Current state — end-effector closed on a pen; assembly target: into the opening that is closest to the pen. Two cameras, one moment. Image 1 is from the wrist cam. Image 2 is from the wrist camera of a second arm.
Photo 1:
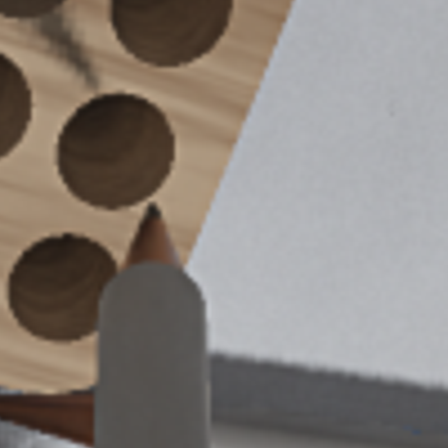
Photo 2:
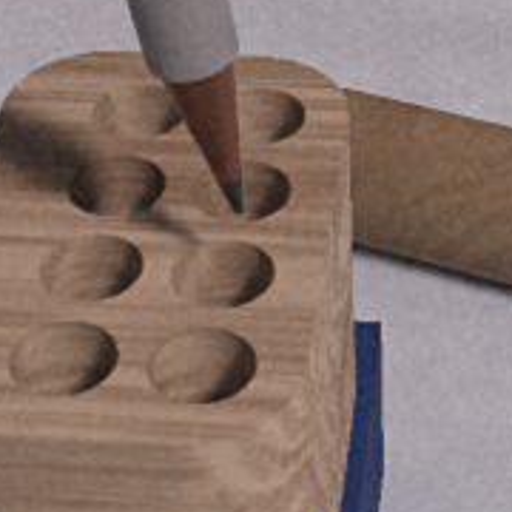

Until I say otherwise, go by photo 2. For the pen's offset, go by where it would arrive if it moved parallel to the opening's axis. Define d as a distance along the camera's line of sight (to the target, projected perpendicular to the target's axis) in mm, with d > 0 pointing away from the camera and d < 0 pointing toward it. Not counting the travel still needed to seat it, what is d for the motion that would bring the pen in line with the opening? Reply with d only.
1.0
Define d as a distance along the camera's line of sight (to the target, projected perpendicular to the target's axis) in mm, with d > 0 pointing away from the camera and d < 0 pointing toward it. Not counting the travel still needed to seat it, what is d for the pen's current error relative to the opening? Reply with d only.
-1.0
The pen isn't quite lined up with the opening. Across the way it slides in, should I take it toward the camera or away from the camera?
away
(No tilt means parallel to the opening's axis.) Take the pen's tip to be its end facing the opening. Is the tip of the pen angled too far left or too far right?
Too far right
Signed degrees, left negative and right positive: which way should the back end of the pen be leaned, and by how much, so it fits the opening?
+9.0°
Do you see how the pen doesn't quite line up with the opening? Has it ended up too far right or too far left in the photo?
It's ended up too far right.
